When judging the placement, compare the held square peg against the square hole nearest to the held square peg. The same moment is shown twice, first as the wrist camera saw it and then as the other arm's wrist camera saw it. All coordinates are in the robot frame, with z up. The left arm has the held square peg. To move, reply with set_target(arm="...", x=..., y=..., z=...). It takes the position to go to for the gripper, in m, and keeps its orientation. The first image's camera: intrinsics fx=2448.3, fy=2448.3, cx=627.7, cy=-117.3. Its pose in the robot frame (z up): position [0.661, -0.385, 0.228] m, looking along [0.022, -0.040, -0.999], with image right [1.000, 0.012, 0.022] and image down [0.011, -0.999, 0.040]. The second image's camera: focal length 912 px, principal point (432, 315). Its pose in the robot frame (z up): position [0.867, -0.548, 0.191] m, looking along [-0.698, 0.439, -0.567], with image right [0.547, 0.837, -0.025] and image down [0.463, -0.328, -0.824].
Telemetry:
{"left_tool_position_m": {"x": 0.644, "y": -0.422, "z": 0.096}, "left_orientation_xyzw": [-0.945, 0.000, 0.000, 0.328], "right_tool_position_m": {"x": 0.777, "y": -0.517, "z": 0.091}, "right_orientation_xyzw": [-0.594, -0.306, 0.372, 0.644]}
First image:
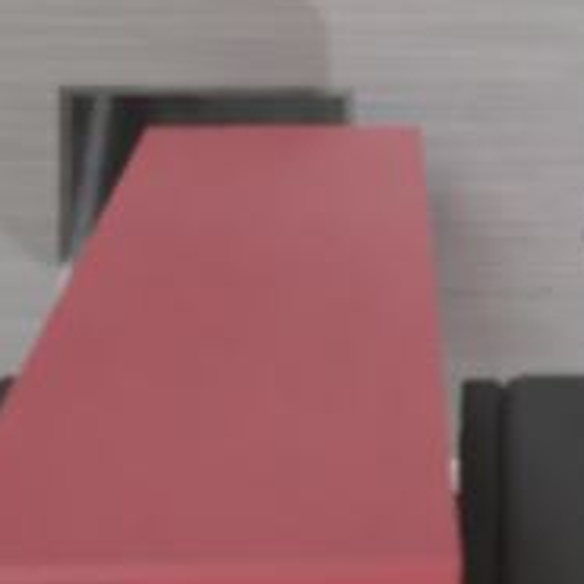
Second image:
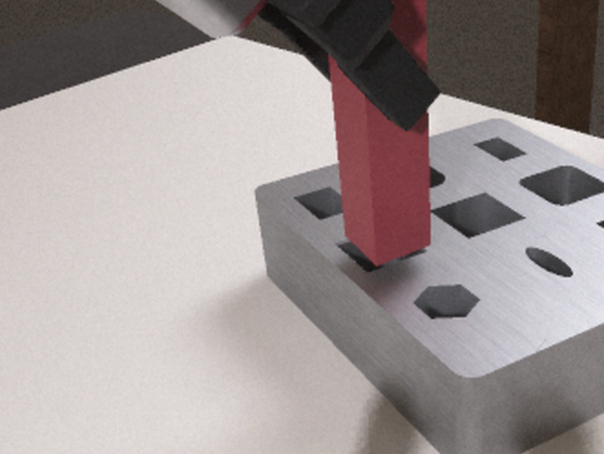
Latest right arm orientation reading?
[-0.594, -0.306, 0.372, 0.644]

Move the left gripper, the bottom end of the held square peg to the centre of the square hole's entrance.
set_target(arm="left", x=0.637, y=-0.421, z=0.090)
